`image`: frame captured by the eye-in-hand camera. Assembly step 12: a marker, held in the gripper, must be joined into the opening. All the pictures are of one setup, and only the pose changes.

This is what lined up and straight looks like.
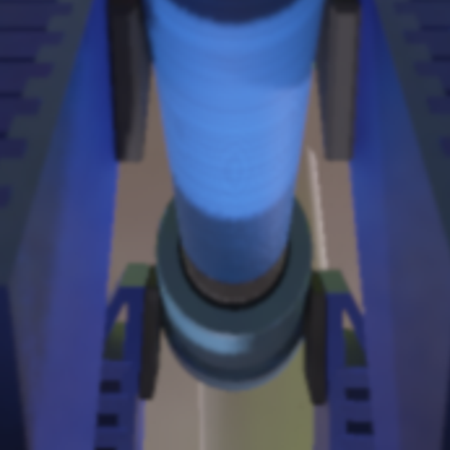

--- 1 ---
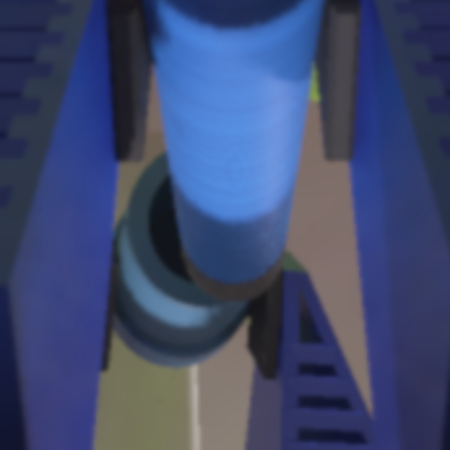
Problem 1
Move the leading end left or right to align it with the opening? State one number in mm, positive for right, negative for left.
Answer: -4
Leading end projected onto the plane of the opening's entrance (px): (233, 247)

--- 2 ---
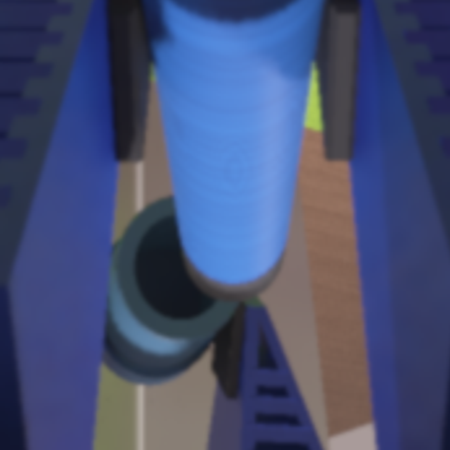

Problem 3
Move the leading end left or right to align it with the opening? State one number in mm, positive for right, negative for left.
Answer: -2
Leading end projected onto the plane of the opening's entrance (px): (191, 296)
